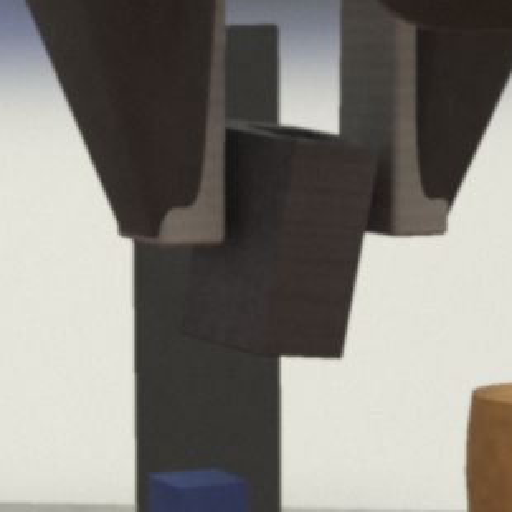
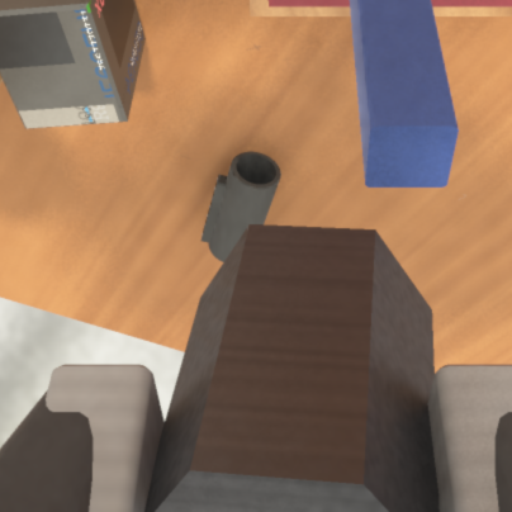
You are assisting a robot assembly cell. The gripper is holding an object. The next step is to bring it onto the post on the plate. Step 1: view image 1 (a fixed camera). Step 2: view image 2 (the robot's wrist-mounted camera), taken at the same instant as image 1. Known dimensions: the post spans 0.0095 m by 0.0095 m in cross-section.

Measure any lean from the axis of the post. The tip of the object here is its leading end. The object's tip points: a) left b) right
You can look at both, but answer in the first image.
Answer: a

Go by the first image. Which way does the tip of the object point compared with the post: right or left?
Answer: Left

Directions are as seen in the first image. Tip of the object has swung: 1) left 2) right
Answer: 1

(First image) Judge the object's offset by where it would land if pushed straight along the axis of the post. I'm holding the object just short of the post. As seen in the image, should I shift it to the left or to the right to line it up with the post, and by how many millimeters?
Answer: To the left, 7.9 mm

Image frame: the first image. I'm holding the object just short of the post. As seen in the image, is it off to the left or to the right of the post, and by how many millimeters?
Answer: To the right, 7.9 mm

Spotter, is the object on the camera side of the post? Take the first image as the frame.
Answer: No

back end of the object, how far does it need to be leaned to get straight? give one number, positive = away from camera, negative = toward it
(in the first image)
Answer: +5°
